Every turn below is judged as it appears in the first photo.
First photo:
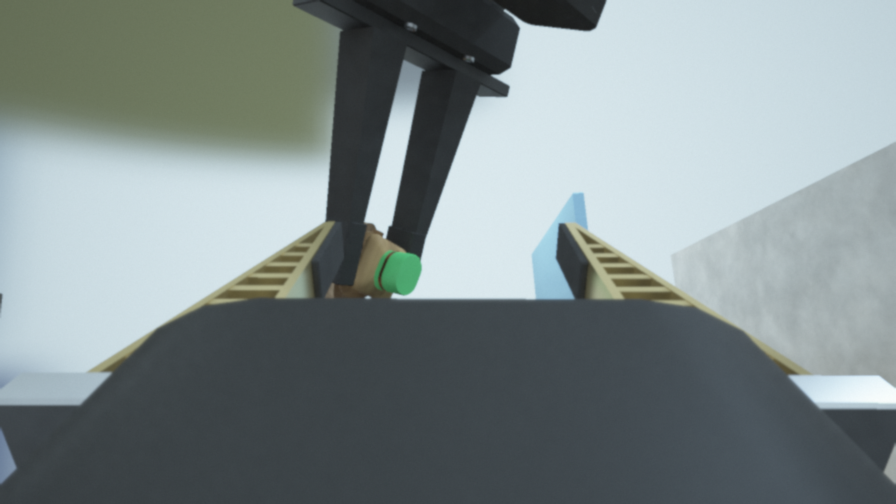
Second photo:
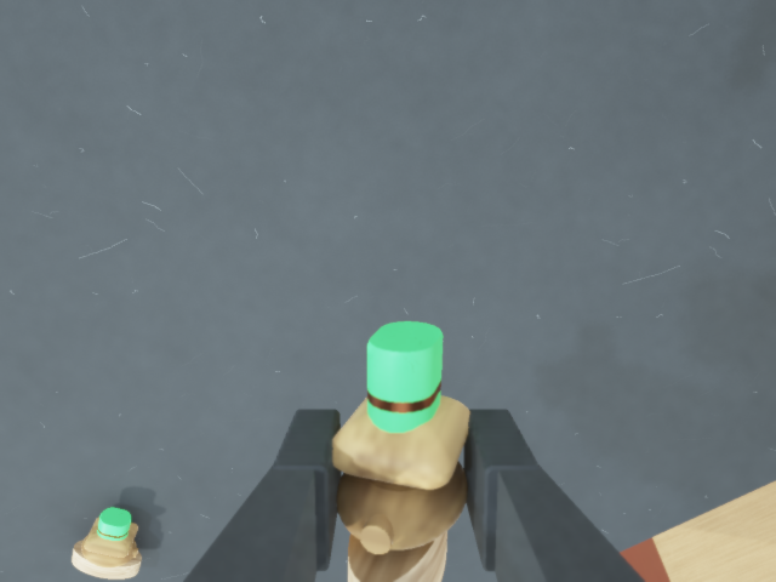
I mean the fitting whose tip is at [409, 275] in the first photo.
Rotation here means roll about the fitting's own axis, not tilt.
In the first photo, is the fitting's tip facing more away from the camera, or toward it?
toward
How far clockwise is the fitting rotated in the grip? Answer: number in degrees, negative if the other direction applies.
17
